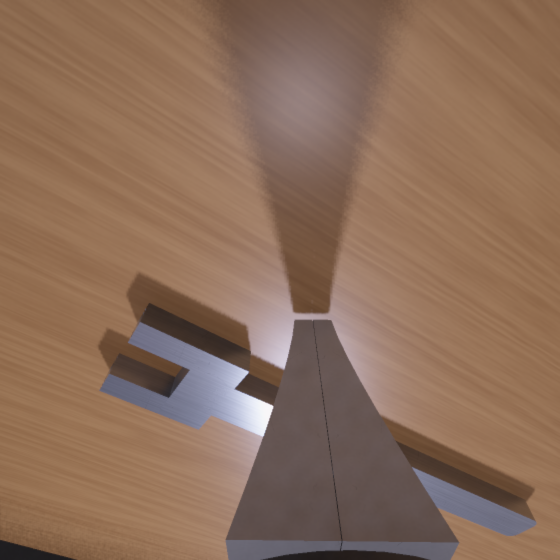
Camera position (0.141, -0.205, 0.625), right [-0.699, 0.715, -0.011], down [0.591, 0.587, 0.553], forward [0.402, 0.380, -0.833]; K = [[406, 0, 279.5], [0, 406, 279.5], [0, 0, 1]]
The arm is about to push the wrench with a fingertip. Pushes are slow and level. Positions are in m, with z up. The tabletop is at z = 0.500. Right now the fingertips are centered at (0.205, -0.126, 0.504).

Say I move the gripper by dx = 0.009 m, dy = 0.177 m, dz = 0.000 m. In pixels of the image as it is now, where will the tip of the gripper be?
(517, 506)

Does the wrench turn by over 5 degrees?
No.

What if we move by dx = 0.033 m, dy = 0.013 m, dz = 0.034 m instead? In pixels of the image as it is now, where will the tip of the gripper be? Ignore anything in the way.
(276, 454)
